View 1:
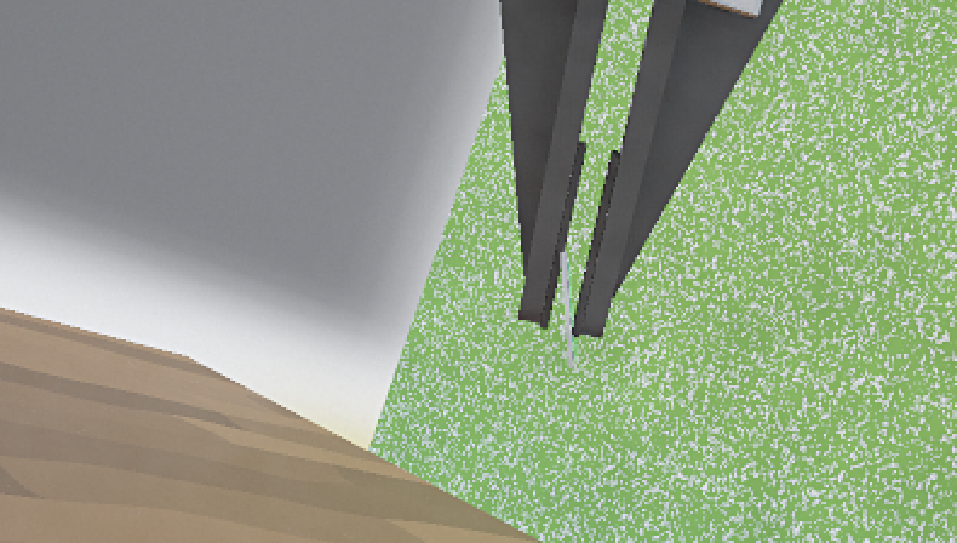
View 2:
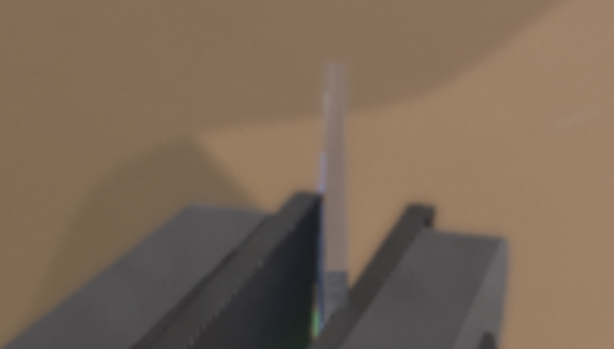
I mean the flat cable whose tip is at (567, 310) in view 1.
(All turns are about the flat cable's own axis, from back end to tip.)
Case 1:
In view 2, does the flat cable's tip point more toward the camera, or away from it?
Toward

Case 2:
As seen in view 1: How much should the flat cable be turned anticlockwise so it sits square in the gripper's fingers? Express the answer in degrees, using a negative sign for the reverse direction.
-16

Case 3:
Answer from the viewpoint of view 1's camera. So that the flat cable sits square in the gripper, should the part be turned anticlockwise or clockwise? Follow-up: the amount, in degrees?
16 degrees clockwise
